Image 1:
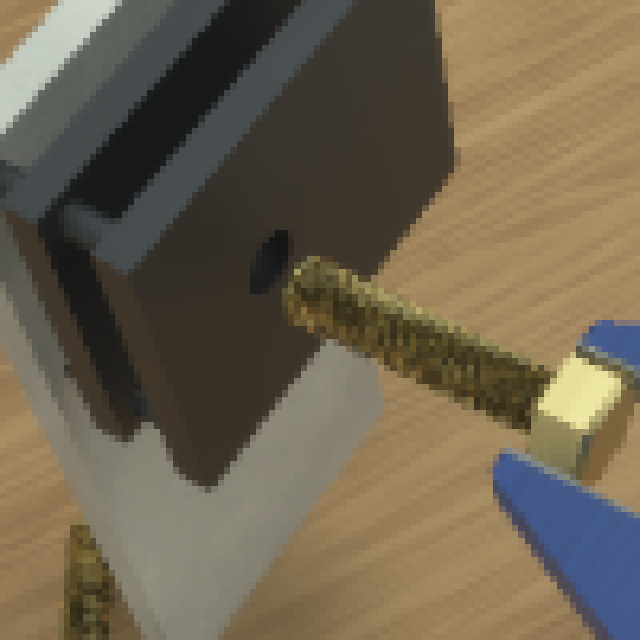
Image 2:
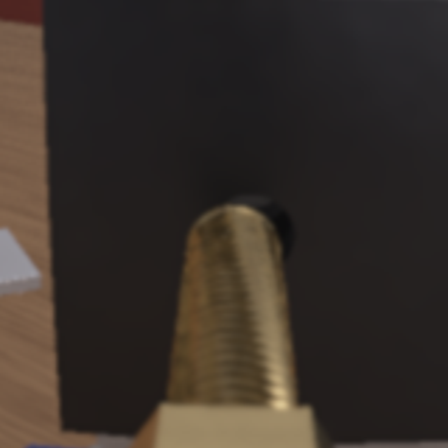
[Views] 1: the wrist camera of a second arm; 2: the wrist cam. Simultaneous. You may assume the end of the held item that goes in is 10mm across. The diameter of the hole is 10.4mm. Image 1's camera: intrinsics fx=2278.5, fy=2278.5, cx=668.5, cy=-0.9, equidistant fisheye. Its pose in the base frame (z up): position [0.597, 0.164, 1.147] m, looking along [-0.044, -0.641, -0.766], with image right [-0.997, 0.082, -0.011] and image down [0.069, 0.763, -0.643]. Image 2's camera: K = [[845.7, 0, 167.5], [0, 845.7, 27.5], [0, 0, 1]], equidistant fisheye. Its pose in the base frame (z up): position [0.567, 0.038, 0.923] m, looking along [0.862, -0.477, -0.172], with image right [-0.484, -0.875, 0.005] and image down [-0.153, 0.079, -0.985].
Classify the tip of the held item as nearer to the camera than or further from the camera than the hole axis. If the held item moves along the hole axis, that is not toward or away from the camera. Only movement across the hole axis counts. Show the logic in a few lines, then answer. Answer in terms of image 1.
Image 1: tip at (301, 286), hole at (270, 262)
Image 2: tip at (232, 246), hole at (250, 236)
Let g be the gap along the axis, d the offset away from image 1's camera, and s the offset downward in image 1
s ≈ 1.0 mm
In image 1 it looks 5.3 mm out along the axis: 0.91 g + 0.43 d = 5.3
In image 2 it looks 1.0 mm out along the axis: 0.41 g + 0.84 d + 0.35 s = 1.0
Solving: g = 7.1 mm, d = -2.7 mm
Final answer: Nearer
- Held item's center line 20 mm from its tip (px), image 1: (423, 346)
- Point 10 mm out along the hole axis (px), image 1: (328, 292)
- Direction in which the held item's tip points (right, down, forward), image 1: [-0.88, -0.36, 0.31]
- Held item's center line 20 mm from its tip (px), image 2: (232, 341)
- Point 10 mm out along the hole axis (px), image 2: (250, 274)
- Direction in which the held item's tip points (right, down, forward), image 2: [0.07, -0.17, 0.98]
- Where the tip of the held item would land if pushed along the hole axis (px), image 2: (234, 220)
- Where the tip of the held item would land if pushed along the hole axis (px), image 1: (260, 265)
